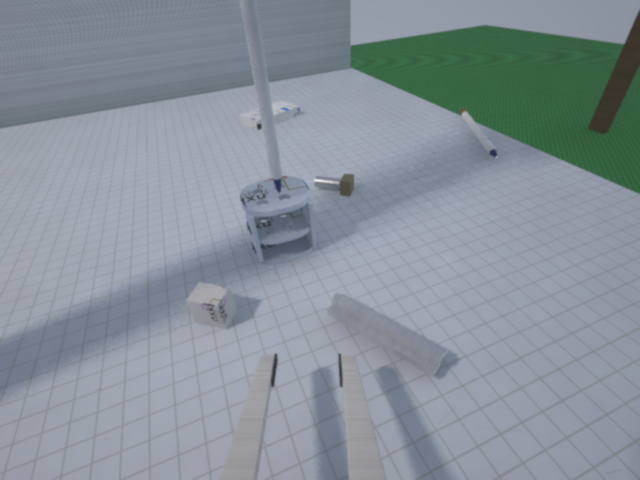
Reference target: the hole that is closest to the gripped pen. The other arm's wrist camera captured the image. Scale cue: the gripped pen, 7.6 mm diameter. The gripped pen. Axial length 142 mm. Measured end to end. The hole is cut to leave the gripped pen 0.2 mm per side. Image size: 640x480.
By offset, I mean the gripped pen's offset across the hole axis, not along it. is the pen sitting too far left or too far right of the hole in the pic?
too far left
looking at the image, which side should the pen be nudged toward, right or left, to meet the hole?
right
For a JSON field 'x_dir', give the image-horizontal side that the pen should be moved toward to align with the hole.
right
